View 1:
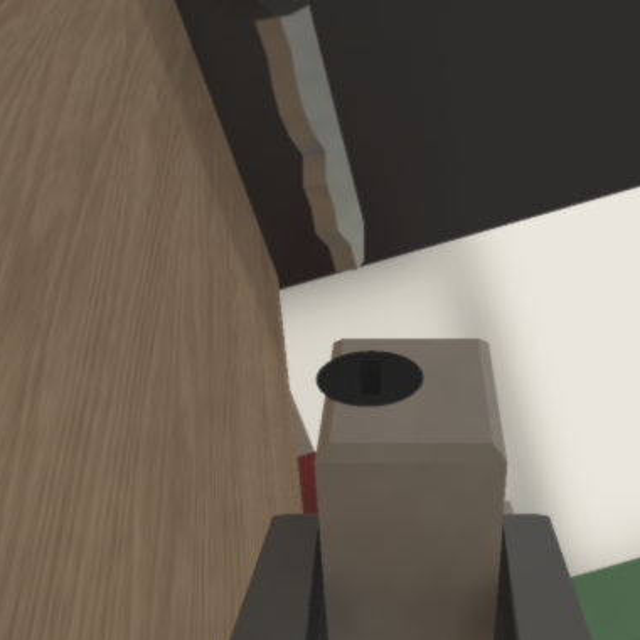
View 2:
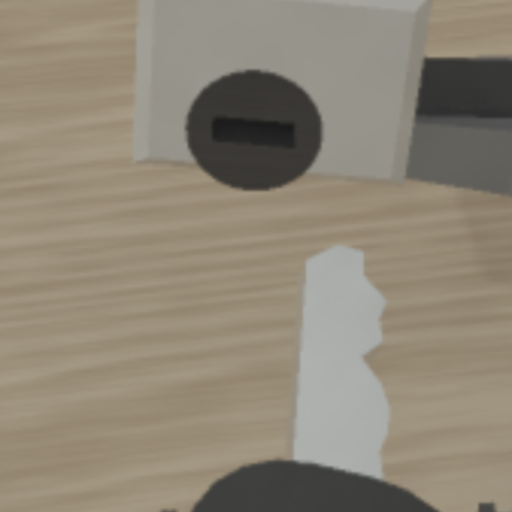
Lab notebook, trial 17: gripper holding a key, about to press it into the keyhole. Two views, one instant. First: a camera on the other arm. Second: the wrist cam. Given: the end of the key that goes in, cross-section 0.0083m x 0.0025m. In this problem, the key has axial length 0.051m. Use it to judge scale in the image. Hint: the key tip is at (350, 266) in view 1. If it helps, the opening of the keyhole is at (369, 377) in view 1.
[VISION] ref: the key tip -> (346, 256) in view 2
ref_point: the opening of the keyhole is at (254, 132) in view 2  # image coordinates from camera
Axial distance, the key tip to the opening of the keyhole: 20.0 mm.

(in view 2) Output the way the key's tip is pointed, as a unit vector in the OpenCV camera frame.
[0.02, -0.74, 0.67]
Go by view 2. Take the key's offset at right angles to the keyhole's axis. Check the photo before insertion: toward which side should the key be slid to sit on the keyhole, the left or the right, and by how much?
The left, 9.2 mm
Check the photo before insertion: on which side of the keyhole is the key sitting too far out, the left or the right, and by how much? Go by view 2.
The right, 9.2 mm
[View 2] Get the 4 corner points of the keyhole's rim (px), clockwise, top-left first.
(213, 115), (297, 123), (295, 148), (211, 140)
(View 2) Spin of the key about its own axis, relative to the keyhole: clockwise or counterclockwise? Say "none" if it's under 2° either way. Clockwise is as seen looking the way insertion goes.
clockwise
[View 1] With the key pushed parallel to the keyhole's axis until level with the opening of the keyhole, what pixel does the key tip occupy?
(356, 416)
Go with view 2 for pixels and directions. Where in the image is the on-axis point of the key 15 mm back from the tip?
(340, 378)
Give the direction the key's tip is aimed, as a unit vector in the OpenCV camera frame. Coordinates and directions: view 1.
[0.21, 0.83, 0.51]
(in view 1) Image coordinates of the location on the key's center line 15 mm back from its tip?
(313, 130)
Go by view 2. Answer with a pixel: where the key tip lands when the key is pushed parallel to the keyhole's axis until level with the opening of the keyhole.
(342, 150)
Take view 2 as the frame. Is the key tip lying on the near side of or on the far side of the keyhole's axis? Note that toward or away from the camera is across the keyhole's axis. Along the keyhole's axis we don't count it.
far side
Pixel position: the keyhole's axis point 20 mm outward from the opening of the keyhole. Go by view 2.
(248, 236)
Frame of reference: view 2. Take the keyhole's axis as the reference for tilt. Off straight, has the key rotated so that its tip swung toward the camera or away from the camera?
Toward the camera
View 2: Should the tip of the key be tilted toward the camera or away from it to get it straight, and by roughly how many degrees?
Away from the camera, 11.9°
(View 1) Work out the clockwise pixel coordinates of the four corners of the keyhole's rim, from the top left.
(360, 360), (381, 360), (379, 395), (356, 395)
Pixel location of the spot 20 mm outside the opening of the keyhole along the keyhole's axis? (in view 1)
(365, 234)
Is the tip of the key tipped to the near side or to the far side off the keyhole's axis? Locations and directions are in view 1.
near side
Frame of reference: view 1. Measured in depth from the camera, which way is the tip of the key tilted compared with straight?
Toward the camera
